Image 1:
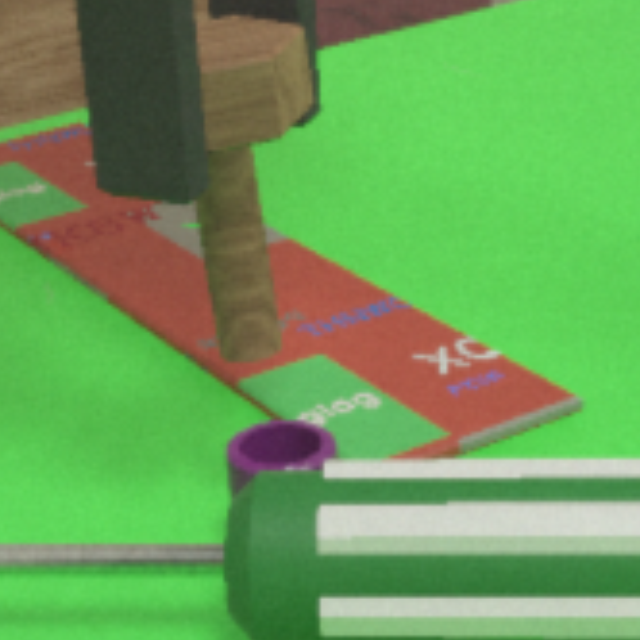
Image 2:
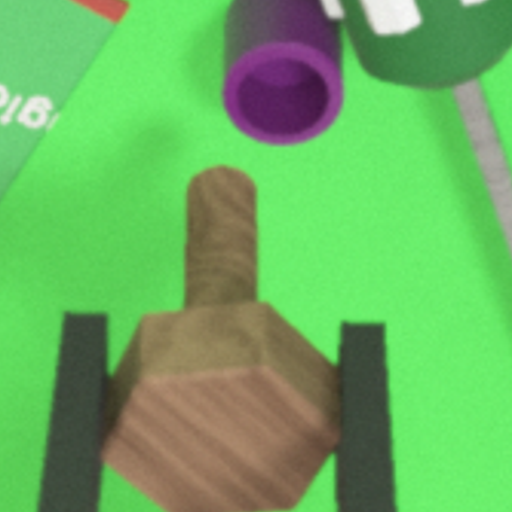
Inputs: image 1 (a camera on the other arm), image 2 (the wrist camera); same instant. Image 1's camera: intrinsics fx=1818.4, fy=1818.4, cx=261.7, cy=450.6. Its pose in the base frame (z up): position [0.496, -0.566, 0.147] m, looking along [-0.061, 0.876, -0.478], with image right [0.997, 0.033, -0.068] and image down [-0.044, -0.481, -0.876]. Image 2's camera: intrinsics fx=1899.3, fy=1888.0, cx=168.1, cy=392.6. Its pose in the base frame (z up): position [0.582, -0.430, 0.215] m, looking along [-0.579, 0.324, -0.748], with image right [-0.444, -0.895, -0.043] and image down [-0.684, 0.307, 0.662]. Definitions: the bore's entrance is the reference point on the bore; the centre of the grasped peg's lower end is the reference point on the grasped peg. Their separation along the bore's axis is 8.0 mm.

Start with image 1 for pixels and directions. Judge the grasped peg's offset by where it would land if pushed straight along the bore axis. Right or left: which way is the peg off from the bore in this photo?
It's off to the left.

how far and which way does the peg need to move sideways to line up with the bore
3 mm right

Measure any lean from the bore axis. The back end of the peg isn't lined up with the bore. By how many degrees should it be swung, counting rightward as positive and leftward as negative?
+4°

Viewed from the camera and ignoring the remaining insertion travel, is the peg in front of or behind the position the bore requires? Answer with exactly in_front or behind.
behind

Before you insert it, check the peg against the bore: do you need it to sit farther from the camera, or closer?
Closer

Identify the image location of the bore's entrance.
[280, 444]

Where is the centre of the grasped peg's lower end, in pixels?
[251, 349]

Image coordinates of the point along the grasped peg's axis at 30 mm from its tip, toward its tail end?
[210, 94]

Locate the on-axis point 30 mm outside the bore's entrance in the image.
[262, 191]

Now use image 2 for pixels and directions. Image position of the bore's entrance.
[283, 97]

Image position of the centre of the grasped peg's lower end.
[221, 193]

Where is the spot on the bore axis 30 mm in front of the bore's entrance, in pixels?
[283, 277]

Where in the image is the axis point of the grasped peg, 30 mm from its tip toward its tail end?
[220, 405]

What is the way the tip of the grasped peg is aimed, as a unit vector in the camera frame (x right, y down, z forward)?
[0.02, -0.72, 0.70]

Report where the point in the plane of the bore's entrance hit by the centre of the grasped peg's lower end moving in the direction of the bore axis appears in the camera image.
[223, 148]

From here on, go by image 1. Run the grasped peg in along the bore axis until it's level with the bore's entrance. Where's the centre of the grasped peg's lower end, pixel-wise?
[255, 411]

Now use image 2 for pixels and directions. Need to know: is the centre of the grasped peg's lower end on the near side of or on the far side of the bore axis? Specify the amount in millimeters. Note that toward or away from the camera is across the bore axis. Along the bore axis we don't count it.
Far side, 6 mm

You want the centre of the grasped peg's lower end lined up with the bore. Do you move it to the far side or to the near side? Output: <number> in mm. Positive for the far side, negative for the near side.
-6
